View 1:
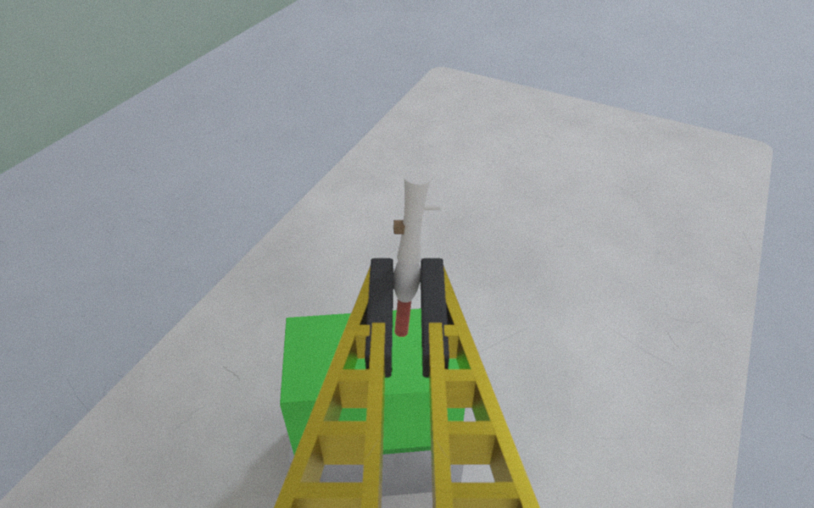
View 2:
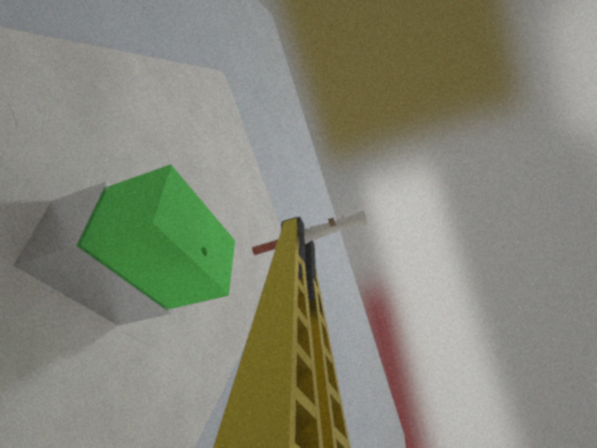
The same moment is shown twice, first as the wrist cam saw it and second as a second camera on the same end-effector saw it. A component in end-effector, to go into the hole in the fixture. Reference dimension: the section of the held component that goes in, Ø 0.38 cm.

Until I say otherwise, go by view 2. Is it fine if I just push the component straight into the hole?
No. Tilt the component's back end 2° toward the bottom of the picture and 9° toward the viewer, pivoting on its tip. Shift the component 5.3 mm toward the top of the picture and 1.5 mm toward the viewer. Then push it straight in.
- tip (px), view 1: (401, 332)
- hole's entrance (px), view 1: (385, 369)
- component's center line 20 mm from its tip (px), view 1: (407, 275)
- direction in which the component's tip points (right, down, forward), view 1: [-0.08, 0.80, 0.59]
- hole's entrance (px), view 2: (204, 251)
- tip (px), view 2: (253, 251)
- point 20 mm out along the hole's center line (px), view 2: (245, 240)
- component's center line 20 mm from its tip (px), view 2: (298, 237)
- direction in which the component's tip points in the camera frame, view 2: [-0.95, 0.29, 0.11]
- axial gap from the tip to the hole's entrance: 21.4 mm
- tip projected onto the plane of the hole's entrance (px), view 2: (209, 262)
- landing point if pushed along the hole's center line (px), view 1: (401, 376)
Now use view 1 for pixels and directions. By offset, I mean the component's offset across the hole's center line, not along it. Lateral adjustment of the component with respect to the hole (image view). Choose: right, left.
Left
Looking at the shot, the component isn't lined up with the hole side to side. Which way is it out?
Right
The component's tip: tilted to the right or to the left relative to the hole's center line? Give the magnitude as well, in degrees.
5° left
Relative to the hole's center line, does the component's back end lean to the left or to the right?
right
